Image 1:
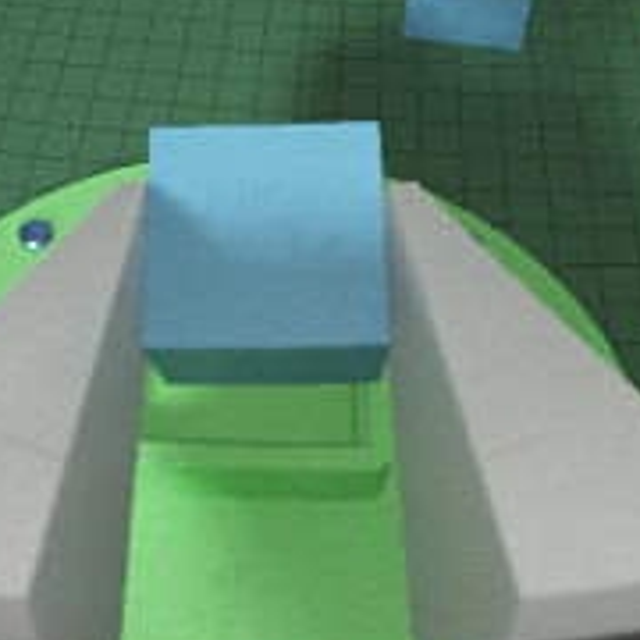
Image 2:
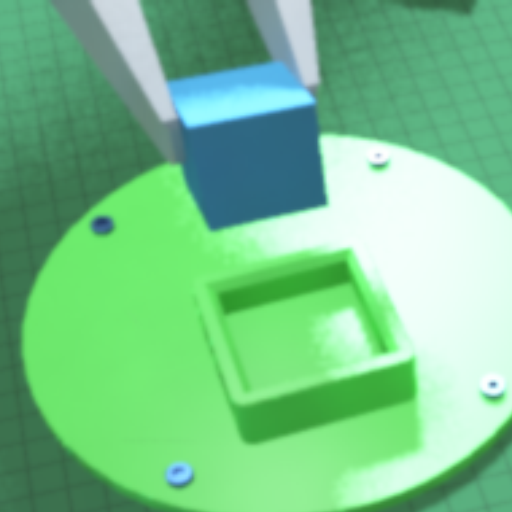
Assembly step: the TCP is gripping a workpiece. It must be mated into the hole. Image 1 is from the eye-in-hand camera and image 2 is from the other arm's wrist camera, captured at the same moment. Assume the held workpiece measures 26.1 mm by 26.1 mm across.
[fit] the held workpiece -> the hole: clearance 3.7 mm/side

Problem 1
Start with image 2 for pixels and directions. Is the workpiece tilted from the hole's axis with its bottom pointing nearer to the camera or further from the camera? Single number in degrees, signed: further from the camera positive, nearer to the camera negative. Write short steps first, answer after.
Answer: Bottom at x=255, y=195
20 mm back along its center line: x=238, y=101
If it were straight, that would be at x=239, y=114
The difference has a component of 16.1 px further from the camera
At about 3.1 px/mm, that's 16.1 / 3.1 = 5.2 mm
Its rear end leans asin(5.2 / 20) = 15° that way, so its bottom points nearer to the camera
=> -15

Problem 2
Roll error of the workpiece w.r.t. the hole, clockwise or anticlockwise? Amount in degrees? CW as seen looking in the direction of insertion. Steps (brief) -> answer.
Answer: Across its bottom, its midline runs from x=197, y=208 to x=313, y=183
Matched to the hole, that would run from x=196, y=207 to x=313, y=184
So it's rolled about 2° anticlockwise
=> 2° anticlockwise

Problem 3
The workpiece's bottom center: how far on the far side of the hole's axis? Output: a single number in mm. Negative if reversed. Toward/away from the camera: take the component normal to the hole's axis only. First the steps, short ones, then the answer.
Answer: Image 2: bottom at x=255, y=195, hole at x=300, y=316
Image 1: bottom at x=272, y=287, hole at x=246, y=336
Let g be the gap along the axis, d the offset away from image 2's camera, and s the offset to the right in image 2
s ≈ -5.1 mm
In image 2 it looks 26.3 mm out along the axis: 0.72 g + 0.69 d + 0.01 s = 26.3
In image 1 it looks 6.4 mm out along the axis: 0.47 g - 0.86 d + 0.18 s = 6.4
Solving: g = 29.4 mm, d = 7.5 mm
=> 7.5

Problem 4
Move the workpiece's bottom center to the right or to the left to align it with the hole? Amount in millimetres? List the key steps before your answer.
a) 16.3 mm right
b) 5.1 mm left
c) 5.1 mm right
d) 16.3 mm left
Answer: Bottom at x=255, y=195, hole at x=300, y=316
Gap along the axis ≈ 29.3 mm
Pushed straight in, it lands at x=275, y=297
Its miss has a component of 21.5 px to the left
Scale that way ≈ 4.22 px/mm
Offset = 21.5 / 4.22 = 5.1 mm
=> c
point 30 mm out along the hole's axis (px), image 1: x=244, y=230
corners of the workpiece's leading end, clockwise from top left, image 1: x=173, y=194, x=371, y=189, x=380, y=382, x=167, y=386
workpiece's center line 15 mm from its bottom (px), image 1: x=267, y=251
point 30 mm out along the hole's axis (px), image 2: x=282, y=213
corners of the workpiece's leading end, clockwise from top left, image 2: x=184, y=184, x=297, y=161, x=329, y=207, x=210, y=233
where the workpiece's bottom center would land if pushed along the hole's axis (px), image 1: x=270, y=384

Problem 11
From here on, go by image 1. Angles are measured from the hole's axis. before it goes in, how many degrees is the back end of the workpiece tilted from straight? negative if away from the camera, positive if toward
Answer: +15°

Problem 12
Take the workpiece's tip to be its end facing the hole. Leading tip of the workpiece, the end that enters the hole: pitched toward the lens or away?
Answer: Away

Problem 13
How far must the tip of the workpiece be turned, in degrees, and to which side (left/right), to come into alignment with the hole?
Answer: 3 degrees, left

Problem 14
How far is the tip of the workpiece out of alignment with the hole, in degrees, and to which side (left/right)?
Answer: 3 degrees, right
